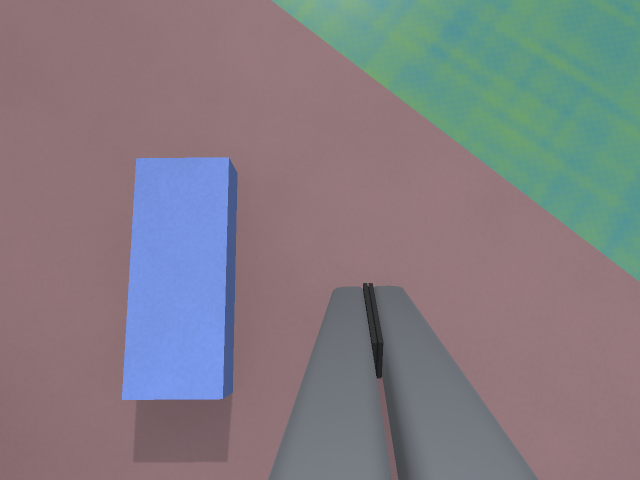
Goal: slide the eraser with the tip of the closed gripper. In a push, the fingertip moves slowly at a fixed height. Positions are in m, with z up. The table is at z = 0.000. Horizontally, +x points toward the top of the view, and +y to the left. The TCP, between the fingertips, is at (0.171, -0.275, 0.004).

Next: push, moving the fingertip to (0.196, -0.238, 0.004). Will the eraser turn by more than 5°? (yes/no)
yes

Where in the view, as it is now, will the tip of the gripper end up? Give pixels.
(212, 193)

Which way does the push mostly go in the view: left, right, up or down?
left

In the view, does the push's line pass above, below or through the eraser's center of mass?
Above it

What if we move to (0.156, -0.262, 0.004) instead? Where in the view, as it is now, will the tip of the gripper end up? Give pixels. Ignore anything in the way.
(309, 363)
